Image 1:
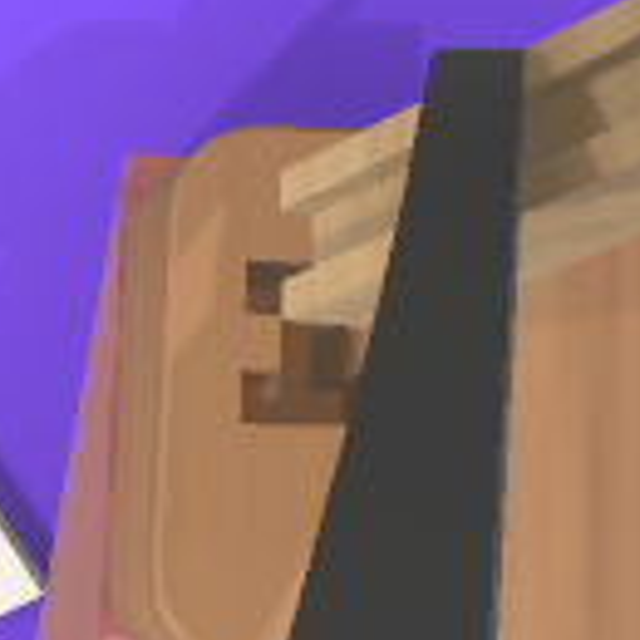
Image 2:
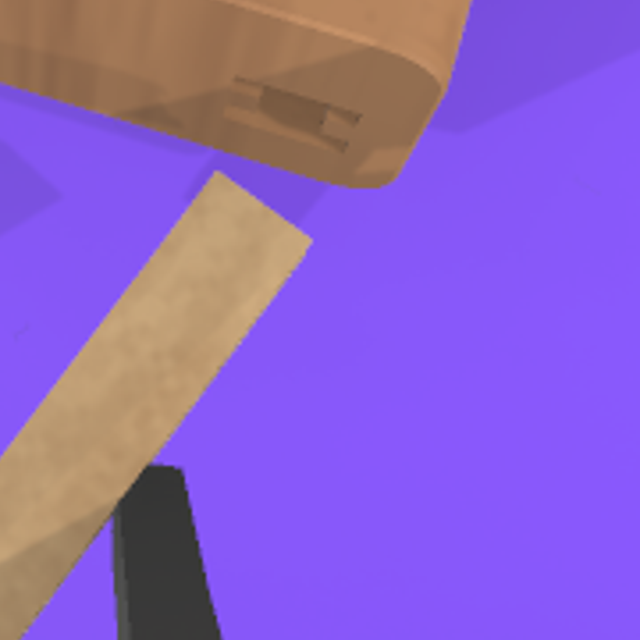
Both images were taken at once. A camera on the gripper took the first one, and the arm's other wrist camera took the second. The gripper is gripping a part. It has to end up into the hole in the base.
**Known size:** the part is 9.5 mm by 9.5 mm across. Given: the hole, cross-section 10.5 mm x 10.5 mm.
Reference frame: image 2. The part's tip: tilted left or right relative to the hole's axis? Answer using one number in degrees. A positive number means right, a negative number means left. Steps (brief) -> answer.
Tip at (262, 213)
30 mm back along its center line: (42, 506)
If it were straight, that would be at (157, 563)
The difference has a component of 128.0 px left
At about 12.59 px/mm, that's 128.0 / 12.59 = 10.2 mm
Its tail end leans asin(10.2 / 30) = 20° that way, so its tip points right
So: +20

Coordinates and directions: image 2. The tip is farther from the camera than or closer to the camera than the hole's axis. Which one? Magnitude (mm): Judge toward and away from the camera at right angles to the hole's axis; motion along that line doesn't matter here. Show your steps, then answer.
Image 2: tip at (262, 213), hole at (289, 115)
Image 1: tip at (344, 252), hole at (321, 343)
Let g be the gap along the axis, d the offset away from image 2's camera, and s the offset to the right in image 2
s ≈ 0.1 mm
In image 2 it looks 8.4 mm out along the axis: 0.94 g + 0.34 d = 8.4
In image 1 it looks -4.8 mm across the axis (down is positive): -0.93 d - 0.36 s = -4.8
Solving: g = 7.1 mm, d = 5.1 mm
So: 5.1 mm farther

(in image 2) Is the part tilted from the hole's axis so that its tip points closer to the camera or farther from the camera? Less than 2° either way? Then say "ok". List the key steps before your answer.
If it were straight, the part would be seen about 73° from end-on
It's seen about 82° from end-on
Its tail end leans 82 - 73 = 9° farther from the camera, so its tip points closer to the camera
So: Closer
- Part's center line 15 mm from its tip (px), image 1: (475, 192)
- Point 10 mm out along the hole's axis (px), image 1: (355, 329)
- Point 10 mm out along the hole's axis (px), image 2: (256, 228)
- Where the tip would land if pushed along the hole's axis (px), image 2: (285, 135)
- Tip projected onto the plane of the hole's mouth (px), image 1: (320, 264)

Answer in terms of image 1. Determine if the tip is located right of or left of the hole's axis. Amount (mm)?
0.3 mm left
